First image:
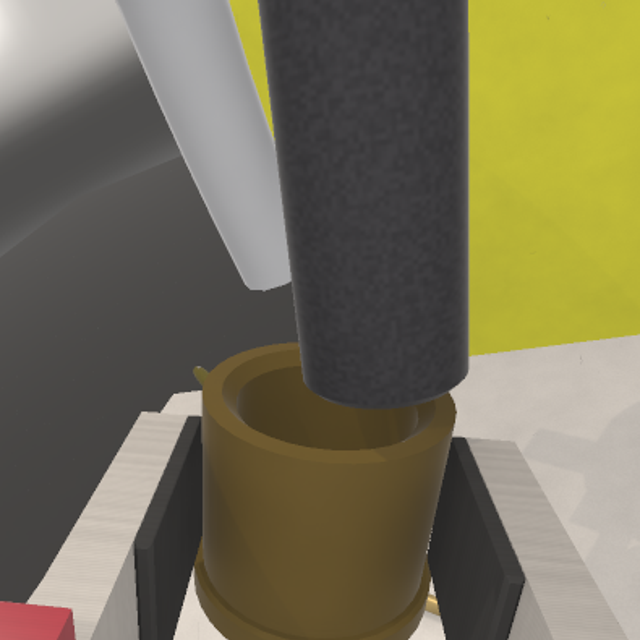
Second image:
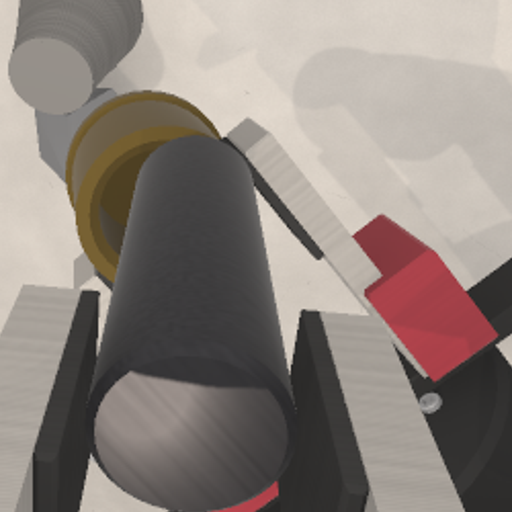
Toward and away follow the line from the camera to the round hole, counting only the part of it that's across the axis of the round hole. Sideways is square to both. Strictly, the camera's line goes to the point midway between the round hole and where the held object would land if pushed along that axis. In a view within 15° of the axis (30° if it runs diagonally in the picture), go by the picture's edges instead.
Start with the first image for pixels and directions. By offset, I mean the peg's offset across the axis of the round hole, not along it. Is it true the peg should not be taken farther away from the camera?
Yes
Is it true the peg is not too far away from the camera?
No
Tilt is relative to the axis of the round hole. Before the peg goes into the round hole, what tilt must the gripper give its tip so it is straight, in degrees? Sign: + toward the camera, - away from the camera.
-2°
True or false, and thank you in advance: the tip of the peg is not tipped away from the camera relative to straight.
True
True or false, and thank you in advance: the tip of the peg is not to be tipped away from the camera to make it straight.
False
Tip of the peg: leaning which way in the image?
Right
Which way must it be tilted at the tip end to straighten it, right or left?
left
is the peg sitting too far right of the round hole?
yes
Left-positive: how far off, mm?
-7.5 mm
